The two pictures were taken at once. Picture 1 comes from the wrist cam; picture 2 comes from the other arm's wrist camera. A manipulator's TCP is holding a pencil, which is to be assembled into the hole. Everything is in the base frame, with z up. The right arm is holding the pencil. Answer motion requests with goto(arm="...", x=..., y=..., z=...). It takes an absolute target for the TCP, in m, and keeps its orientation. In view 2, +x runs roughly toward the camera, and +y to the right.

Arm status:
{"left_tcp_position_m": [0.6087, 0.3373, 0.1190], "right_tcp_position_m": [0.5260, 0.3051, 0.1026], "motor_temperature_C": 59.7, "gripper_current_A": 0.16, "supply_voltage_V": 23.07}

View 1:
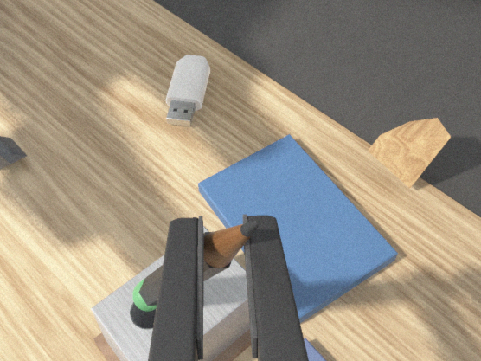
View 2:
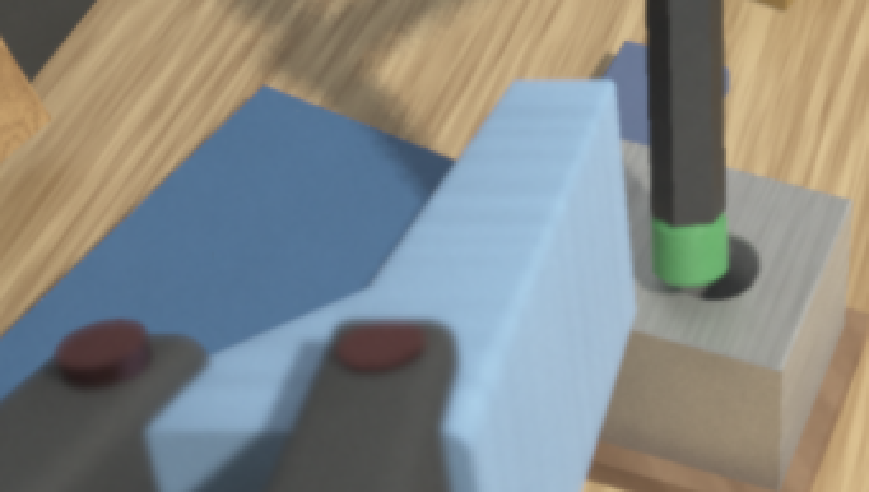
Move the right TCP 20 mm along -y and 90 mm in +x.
goto(arm="right", x=0.6160, y=0.2851, z=0.1026)
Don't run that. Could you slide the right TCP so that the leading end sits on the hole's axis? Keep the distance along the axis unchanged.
goto(arm="right", x=0.5229, y=0.3084, z=0.1026)
